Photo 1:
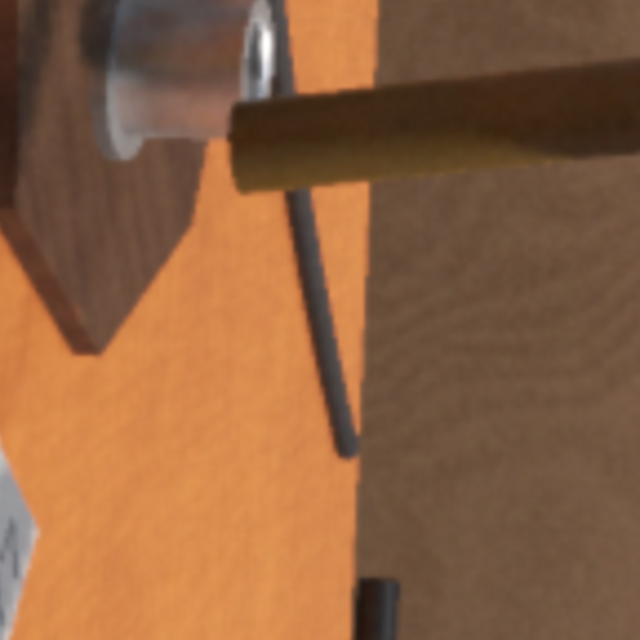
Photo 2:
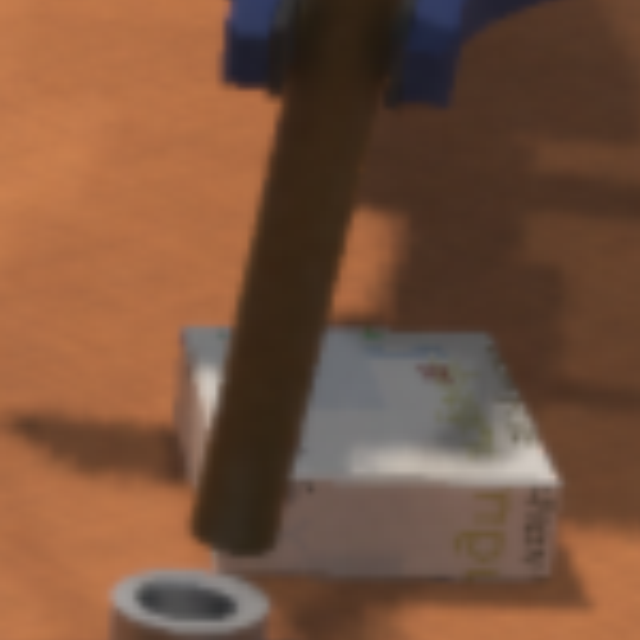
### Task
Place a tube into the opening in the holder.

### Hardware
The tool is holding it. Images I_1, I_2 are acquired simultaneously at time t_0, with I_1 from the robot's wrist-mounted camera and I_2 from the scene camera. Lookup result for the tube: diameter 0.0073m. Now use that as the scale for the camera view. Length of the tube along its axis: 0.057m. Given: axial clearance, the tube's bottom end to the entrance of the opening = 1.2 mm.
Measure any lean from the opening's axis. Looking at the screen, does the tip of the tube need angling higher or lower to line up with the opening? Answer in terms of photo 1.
Higher

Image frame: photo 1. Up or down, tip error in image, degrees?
Down 8°

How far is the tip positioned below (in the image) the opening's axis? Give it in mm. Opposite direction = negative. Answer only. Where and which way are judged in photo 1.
6.5

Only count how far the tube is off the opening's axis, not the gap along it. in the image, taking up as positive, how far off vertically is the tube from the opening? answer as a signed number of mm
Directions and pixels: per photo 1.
-6.5 mm

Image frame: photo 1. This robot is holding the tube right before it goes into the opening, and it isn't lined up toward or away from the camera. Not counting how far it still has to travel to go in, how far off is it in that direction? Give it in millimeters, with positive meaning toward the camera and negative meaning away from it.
+9.8 mm
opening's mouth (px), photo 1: [257, 67]
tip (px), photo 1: [239, 147]
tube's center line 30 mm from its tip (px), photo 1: [599, 109]
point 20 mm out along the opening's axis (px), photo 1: [480, 77]
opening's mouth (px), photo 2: [189, 599]
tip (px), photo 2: [232, 534]
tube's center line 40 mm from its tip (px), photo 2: [337, 67]
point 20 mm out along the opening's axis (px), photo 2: [210, 357]
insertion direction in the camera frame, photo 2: [-0.05, 0.86, 0.51]
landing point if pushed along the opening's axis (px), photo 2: [231, 547]
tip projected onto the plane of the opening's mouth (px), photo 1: [225, 147]
